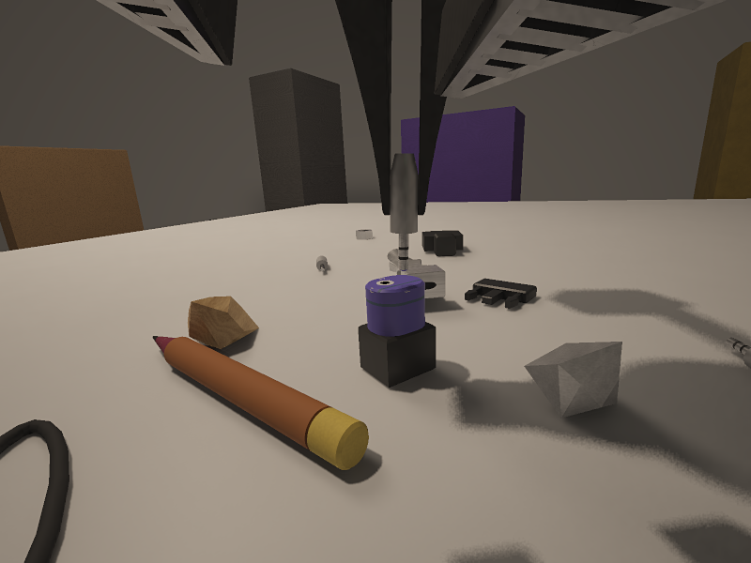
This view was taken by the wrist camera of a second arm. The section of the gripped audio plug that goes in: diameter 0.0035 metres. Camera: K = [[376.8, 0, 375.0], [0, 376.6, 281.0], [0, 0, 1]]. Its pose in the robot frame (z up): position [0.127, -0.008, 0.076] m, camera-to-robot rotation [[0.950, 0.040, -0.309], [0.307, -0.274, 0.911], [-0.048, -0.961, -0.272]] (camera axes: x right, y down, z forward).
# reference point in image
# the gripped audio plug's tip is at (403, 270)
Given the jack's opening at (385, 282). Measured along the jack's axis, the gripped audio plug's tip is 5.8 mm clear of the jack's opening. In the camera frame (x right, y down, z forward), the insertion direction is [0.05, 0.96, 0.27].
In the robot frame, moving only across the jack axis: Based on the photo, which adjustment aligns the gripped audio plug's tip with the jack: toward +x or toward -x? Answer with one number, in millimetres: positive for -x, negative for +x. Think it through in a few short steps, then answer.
Move to the right ≈ -6.9 mm, along [0.96, 0.27, 0.00]
Move away from the viewer ≈ 4.5 mm, along [-0.27, 0.96, 0.00]
x: -6.9 × 0.96 + 4.5 × -0.27 = -7.8 mm
Answer: 7.8
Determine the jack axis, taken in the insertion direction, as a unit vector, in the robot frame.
[0.00, 0.00, -1.00]
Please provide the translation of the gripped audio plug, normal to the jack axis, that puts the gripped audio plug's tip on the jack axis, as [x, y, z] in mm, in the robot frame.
[-7.8, 2.5, 0.0]
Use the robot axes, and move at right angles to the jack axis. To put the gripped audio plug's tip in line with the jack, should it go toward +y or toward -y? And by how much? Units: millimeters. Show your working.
Move to the right ≈ -6.9 mm, along [0.96, 0.27, 0.00]
Move away from the viewer ≈ 4.5 mm, along [-0.27, 0.96, 0.00]
y: -6.9 × 0.27 + 4.5 × 0.96 = 2.5 mm
Answer: +y, 2.5 mm
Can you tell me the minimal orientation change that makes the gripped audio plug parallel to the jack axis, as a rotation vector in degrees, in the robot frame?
[-1, -2, 0]
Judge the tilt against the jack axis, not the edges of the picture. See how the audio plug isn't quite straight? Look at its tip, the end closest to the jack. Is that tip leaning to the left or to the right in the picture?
Left
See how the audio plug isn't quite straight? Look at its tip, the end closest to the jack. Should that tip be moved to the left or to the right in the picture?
Right
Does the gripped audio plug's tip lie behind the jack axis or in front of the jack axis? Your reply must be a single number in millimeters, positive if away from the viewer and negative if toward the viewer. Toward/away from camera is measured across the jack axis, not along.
-4.5
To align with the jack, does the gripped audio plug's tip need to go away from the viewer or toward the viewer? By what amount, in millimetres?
away, 4.5 mm
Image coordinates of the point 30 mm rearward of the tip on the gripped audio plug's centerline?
(404, 183)
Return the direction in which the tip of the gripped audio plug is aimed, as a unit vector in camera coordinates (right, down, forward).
[0.02, 0.95, 0.30]
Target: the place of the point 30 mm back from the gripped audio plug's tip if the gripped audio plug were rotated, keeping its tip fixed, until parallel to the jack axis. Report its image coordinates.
(400, 183)
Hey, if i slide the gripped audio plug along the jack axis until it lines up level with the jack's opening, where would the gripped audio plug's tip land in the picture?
(403, 285)
